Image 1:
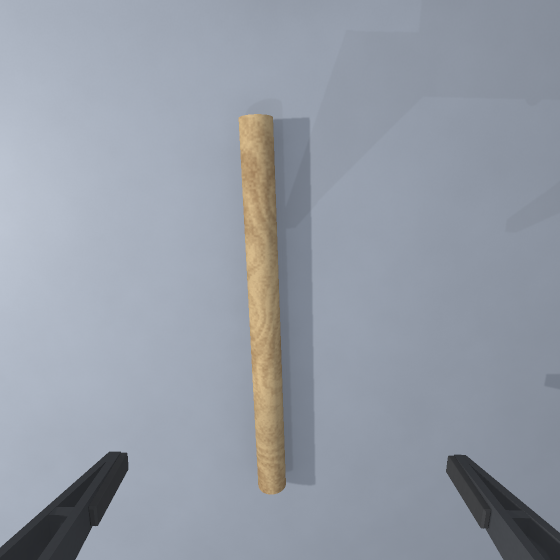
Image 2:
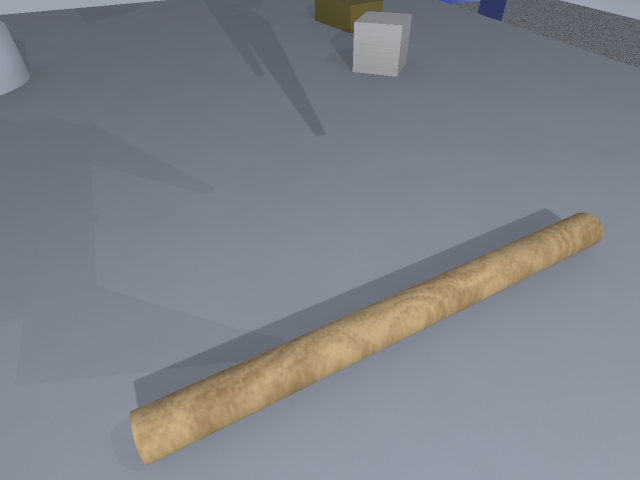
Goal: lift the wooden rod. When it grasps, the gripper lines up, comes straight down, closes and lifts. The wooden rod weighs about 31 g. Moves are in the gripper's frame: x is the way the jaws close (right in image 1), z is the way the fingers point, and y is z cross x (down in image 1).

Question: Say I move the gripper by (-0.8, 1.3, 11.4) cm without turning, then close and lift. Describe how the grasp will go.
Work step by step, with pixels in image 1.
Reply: Open fingertips: (189, 349) and (346, 351)
Their height above the table: 0.3 cm
Way in: clear.
The fingers overlap it by 1.5 cm from their tips.
Width at the pads: 1.7 cm
Once gripped, the pads press on it head-on.
Weight: about 31 g
Center of mass: (264, 320), 2.0 cm horizontally from the middle of where it's gripped
The pads can hold that.
Answer: It's held firmly, and lifts cleanly.
